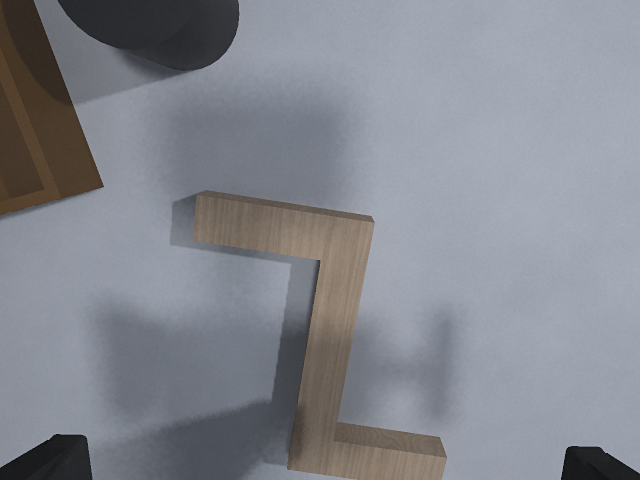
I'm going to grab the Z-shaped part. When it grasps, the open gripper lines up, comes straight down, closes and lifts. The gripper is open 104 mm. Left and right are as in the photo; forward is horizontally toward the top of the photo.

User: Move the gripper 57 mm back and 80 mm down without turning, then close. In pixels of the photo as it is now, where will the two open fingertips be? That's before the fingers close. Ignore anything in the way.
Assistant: (205, 443) and (448, 449)

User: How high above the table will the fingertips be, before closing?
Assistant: 4 mm

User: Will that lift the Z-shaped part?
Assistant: Yes
